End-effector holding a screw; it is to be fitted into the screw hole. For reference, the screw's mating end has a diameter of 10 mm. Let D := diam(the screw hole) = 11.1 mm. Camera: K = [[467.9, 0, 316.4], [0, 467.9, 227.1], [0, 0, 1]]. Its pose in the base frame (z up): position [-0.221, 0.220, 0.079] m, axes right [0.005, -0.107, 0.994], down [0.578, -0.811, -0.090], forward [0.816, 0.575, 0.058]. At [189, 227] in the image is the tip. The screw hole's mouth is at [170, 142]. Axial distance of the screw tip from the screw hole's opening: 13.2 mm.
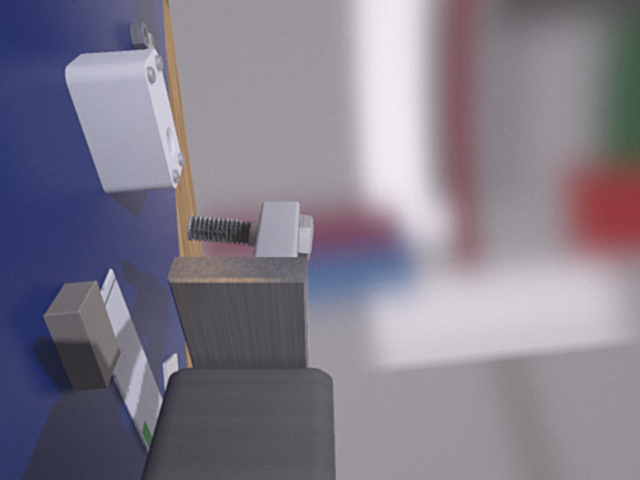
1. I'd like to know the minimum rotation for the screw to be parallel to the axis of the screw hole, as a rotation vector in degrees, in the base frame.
[-8, -8, 0]
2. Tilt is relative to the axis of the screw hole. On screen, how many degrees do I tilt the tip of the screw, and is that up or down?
11.3°, down
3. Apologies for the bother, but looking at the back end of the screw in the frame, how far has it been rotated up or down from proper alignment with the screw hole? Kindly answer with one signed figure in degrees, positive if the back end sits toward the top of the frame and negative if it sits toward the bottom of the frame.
-11.3°
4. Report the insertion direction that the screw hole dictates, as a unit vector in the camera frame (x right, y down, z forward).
[-0.99, 0.09, -0.06]
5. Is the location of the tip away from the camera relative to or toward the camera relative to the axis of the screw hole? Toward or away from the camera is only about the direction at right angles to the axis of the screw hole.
Toward
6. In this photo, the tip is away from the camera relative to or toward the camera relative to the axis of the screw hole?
Toward
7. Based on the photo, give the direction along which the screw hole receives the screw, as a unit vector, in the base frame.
[0.00, 0.00, -1.00]
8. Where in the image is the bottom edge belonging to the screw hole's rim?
[172, 154]
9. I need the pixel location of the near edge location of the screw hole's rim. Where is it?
[167, 141]
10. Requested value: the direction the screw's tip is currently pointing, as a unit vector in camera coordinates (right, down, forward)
[-0.99, -0.11, -0.09]
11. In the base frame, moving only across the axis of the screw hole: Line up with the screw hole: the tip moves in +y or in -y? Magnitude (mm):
+y, 55.2 mm
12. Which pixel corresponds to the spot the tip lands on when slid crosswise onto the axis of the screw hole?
[200, 139]
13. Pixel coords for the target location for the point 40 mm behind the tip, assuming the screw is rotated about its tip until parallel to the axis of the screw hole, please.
[299, 217]
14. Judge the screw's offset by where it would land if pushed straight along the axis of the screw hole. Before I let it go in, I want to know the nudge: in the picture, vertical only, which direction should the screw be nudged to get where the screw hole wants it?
Up
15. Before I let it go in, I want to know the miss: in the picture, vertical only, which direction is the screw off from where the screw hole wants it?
Down
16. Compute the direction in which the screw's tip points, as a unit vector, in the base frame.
[-0.14, 0.14, -0.98]
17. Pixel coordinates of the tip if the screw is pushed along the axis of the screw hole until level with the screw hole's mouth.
[153, 230]
